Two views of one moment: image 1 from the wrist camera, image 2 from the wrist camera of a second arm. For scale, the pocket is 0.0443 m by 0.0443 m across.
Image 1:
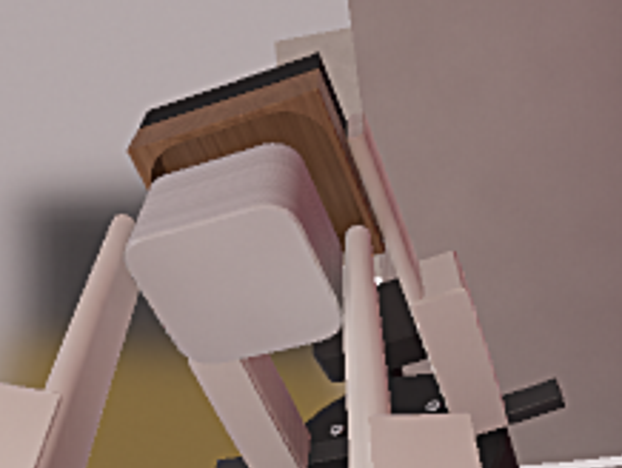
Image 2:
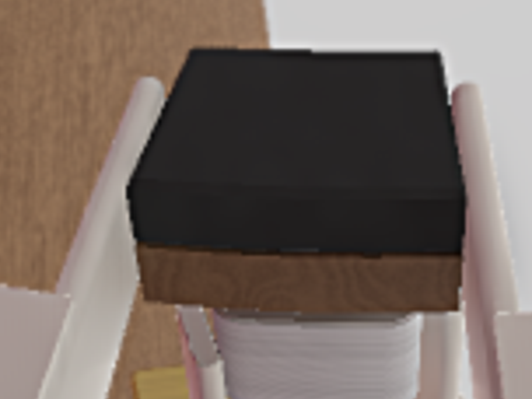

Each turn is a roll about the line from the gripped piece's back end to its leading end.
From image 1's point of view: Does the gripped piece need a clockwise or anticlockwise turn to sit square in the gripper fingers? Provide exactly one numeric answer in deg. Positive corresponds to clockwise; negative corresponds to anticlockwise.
23
